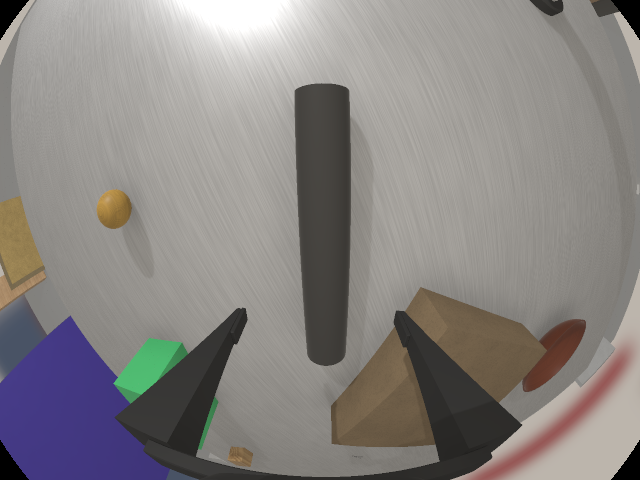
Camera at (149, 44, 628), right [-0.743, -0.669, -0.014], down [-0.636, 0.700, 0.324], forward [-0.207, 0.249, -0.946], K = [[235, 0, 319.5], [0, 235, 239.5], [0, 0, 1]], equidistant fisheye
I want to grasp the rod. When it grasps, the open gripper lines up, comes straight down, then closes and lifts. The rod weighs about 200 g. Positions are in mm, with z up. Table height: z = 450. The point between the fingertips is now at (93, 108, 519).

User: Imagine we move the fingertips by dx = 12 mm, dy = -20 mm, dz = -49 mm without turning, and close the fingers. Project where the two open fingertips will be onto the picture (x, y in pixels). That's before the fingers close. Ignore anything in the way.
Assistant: (267, 248) and (386, 250)

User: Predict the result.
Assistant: It's held firmly, and lifts cleanly.
